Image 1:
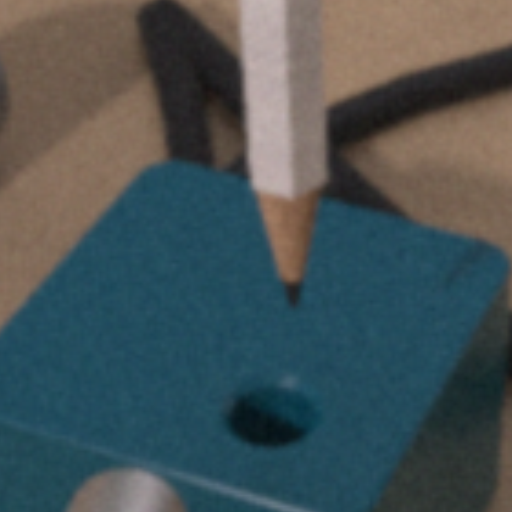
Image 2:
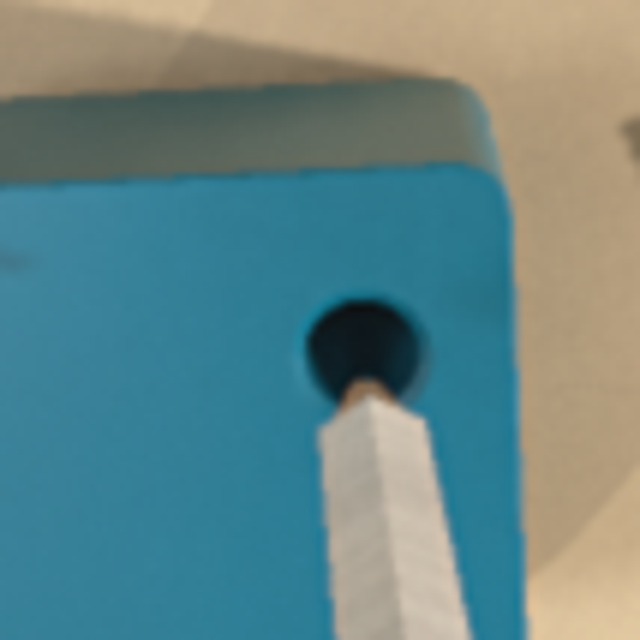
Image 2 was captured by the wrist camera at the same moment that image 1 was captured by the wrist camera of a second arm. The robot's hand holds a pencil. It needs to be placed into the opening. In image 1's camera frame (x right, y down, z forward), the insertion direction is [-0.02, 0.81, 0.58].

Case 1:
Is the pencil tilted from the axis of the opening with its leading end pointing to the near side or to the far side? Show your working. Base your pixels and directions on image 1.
If it were straight, the pencil would be seen about 50° from end-on
It's seen about 48° from end-on
Its rear end leans 50 - 48 = 2° to the near side, so its leading end points to the far side
Answer: far side
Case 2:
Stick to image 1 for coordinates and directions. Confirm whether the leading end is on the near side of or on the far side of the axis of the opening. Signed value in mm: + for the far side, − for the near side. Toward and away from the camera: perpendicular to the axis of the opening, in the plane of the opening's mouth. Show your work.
Image 1: leading end at [293, 305], opening at [272, 410]
Image 2: leading end at [363, 380], opening at [362, 358]
Let g be the gap along the axis, d the offset away from image 1's camera, and s the offset to the right in image 1
s ≈ 2.3 mm
In image 1 it looks 9.1 mm out along the axis: 0.73 g + 0.69 d - 0.01 s = 9.1
In image 2 it looks 0.1 mm across the axis (right is positive): -0.88 d - 0.48 s = 0.1
Solving: g = 13.8 mm, d = -1.4 mm
Answer: -1.4
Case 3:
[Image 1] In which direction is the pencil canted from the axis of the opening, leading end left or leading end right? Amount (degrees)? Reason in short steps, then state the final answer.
Leading end at [293, 305]
20 mm back along its center line: [285, 125]
If it were straight, that would be at [288, 120]
The difference has a component of 2.4 px left
At about 12.15 px/mm, that's 2.4 / 12.15 = 0.2 mm
Its rear end leans asin(0.2 / 20) = 1° that way, so its leading end points right
Answer: right, 1°
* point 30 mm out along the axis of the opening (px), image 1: [261, 149]
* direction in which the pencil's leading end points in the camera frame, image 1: [-0.01, 0.79, 0.61]
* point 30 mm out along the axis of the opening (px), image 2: [364, 504]
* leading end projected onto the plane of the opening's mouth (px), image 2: [362, 321]
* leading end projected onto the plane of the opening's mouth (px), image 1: [297, 418]
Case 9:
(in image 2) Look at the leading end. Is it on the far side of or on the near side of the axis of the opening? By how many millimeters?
near side, 2.6 mm
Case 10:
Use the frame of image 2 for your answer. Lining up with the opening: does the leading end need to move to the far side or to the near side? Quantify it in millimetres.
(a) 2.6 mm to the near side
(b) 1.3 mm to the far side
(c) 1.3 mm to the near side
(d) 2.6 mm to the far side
d
